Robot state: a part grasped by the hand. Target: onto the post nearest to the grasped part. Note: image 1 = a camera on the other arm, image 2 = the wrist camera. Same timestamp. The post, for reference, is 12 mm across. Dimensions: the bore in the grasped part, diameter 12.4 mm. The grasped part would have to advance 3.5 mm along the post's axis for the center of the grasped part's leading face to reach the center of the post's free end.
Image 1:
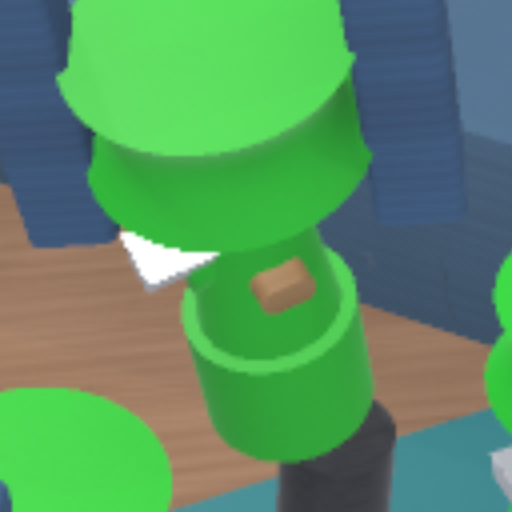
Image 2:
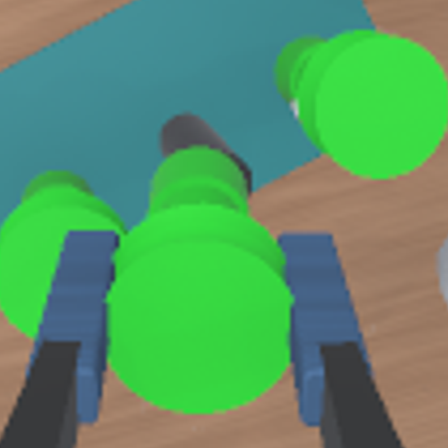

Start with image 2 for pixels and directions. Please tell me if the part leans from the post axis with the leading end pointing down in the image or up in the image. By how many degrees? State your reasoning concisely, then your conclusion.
Leading end at (198, 192)
50 mm back along its center line: (199, 328)
If it were straight, that would be at (259, 282)
The difference has a component of 45.3 px down in the image
At about 7.16 px/mm, that's 45.3 / 7.16 = 6.3 mm
Its back end leans asin(6.3 / 50) = 7° that way, so its leading end points up in the image
Answer: up, 7 deg

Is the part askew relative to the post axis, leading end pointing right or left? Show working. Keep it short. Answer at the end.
Leading end at (198, 192)
50 mm back along its center line: (199, 328)
If it were straight, that would be at (259, 282)
The difference has a component of 58.3 px left
At about 7.51 px/mm, that's 58.3 / 7.51 = 7.8 mm
Its back end leans asin(7.8 / 50) = 9° that way, so its leading end points right
Answer: right
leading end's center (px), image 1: (290, 394)
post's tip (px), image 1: (338, 420)
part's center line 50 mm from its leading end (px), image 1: (208, 45)
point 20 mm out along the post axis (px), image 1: (345, 278)
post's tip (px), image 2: (222, 186)
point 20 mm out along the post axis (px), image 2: (244, 214)
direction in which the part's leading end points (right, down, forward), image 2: [0.02, -0.37, 0.93]
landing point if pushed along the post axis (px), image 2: (195, 187)
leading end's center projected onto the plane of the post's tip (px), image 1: (289, 418)
